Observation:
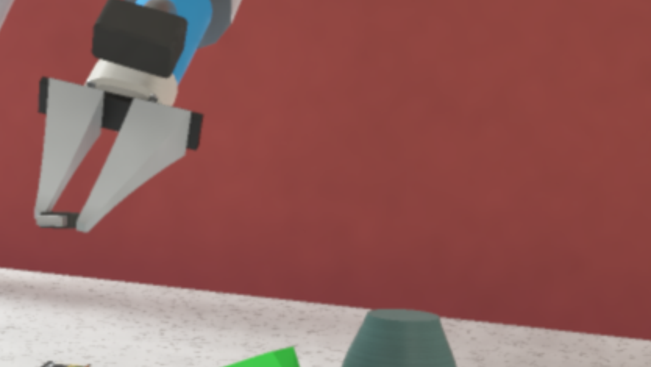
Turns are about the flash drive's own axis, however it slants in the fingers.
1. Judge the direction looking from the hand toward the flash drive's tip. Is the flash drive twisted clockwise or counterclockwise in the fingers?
Clockwise

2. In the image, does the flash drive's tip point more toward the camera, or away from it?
Toward
